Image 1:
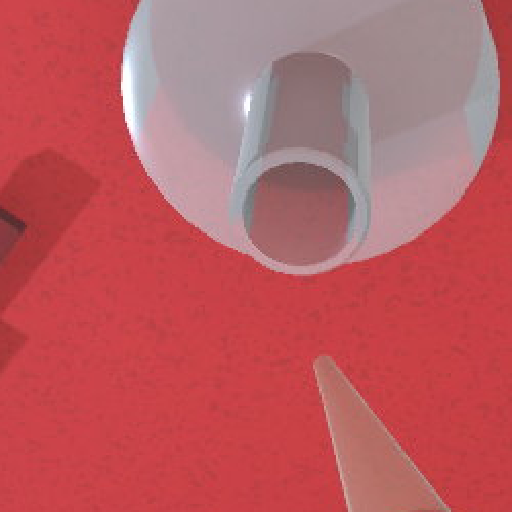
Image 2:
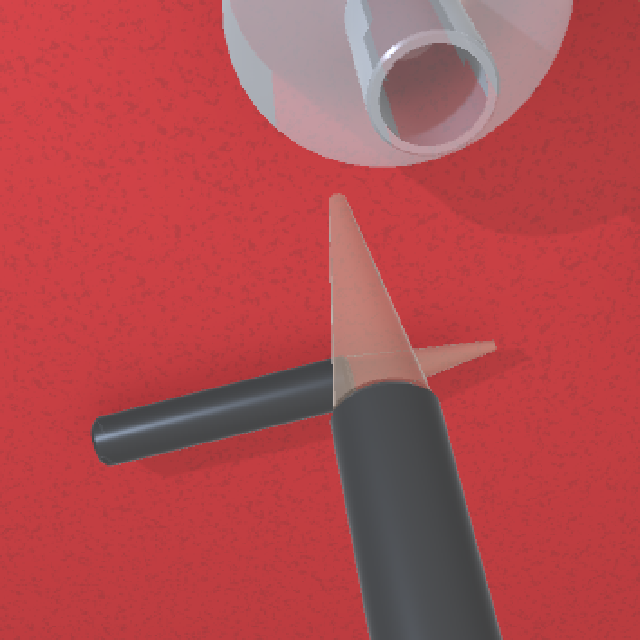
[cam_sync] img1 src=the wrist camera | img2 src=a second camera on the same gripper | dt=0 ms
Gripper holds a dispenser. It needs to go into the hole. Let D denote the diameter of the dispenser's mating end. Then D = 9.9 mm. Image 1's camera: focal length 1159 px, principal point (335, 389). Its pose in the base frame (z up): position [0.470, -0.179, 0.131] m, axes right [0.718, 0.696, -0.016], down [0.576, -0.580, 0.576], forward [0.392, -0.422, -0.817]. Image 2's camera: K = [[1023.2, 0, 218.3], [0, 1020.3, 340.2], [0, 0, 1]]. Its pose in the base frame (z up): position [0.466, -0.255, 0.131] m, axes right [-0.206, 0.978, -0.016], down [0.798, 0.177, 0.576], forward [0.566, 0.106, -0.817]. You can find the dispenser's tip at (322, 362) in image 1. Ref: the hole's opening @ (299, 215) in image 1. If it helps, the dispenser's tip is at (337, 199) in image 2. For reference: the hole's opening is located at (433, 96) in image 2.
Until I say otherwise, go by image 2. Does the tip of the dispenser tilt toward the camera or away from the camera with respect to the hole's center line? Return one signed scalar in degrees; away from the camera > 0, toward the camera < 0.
-18
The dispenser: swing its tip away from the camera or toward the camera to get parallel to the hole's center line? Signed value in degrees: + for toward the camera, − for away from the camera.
-18
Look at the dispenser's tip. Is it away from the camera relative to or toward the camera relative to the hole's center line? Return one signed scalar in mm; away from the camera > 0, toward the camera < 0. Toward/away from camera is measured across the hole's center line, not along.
6
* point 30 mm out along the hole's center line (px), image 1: (285, 372)
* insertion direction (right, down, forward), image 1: [0.02, -0.58, 0.82]
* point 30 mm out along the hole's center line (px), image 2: (484, 221)
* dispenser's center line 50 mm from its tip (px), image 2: (428, 611)
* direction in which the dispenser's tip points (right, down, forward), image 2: [-0.09, -0.79, 0.60]
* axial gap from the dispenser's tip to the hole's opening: 7 mm
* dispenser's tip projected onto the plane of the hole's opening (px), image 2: (332, 173)
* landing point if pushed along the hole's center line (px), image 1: (324, 329)
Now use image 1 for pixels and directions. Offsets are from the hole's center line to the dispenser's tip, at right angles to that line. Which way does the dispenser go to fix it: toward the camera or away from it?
Toward the camera, 14 mm.
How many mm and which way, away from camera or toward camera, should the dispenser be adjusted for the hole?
14 mm toward the camera.
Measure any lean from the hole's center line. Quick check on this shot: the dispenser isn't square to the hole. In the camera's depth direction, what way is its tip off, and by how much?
Toward the camera, 3°
